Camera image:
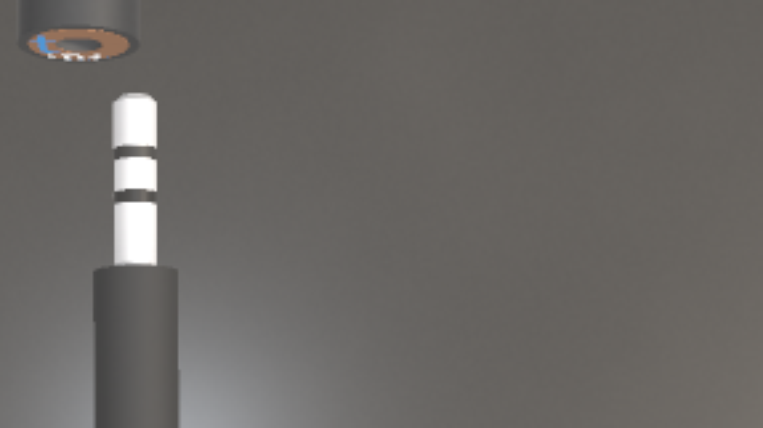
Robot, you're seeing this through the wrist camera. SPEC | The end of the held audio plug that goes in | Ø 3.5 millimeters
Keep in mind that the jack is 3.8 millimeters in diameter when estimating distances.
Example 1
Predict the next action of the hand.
Shift the held audio plug 0.5 cm left and 0.2 cm to the near side. Then guide it straight in.
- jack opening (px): (78, 44)
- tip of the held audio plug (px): (134, 97)
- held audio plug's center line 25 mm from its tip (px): (136, 407)
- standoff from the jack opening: 0.4 cm
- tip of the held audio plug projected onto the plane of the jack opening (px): (135, 53)
